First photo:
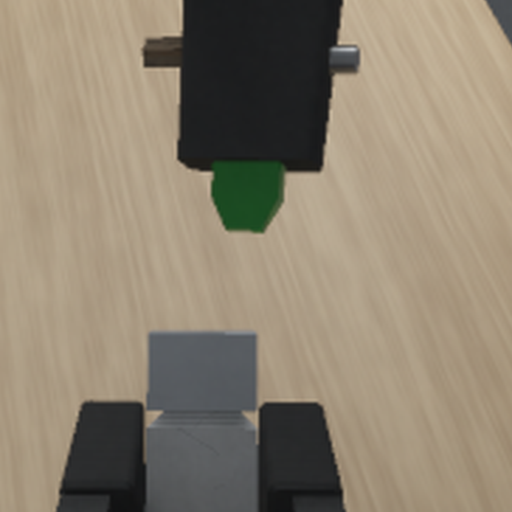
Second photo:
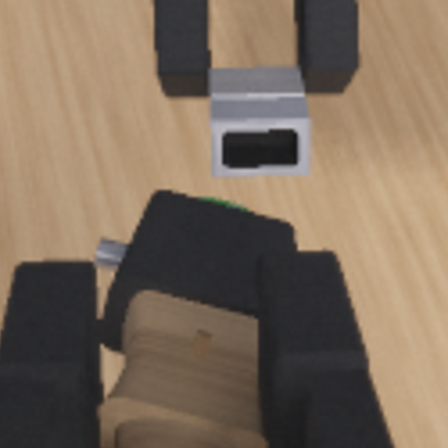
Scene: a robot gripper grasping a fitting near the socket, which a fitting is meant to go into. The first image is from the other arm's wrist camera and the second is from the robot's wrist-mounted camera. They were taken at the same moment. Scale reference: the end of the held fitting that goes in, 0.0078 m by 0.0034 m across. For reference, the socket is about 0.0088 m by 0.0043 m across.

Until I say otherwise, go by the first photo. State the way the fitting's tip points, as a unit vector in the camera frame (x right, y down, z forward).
[-0.08, 0.99, -0.08]

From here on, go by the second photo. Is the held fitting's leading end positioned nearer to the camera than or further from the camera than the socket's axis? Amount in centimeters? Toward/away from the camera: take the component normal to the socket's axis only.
0.25 cm further

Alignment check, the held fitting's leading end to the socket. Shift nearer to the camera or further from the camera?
Nearer

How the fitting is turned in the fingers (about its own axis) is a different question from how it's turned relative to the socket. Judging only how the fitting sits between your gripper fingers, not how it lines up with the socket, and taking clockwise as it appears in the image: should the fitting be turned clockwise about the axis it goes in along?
No

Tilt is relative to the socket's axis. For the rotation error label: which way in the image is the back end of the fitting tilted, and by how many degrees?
Left, 4°

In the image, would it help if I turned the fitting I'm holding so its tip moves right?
No

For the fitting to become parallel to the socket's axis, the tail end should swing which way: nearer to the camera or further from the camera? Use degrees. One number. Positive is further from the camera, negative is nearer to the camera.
0

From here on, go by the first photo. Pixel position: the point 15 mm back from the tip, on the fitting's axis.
[255, 100]

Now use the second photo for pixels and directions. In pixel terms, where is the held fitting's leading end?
[222, 207]

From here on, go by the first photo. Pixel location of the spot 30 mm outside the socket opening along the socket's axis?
[204, 64]

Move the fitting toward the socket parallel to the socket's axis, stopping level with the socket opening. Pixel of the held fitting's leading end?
[243, 334]

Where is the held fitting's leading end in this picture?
[244, 231]

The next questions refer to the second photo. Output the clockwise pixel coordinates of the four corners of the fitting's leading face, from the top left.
[206, 195], [243, 205], [239, 219], [202, 210]

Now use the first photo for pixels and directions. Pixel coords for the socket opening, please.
[202, 332]

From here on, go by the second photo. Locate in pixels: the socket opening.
[260, 148]

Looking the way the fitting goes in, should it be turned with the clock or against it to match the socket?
Against it

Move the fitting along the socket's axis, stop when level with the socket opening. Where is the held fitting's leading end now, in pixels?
[222, 171]

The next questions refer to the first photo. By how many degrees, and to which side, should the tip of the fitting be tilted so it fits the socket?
4° to the right

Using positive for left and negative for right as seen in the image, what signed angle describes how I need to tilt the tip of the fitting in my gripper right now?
-4°

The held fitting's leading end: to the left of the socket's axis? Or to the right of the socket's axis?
Right

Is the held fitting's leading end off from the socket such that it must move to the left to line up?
Yes
